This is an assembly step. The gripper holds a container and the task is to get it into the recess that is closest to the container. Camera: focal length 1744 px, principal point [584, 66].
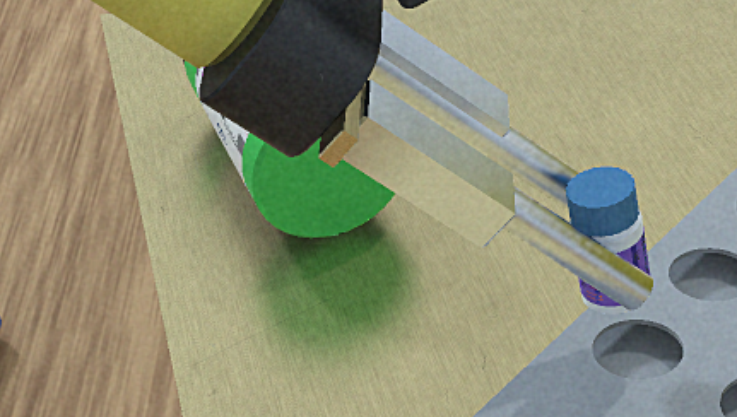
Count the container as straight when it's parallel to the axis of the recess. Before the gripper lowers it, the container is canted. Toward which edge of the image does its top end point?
Left
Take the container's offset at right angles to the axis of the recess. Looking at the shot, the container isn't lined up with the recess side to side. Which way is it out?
Left
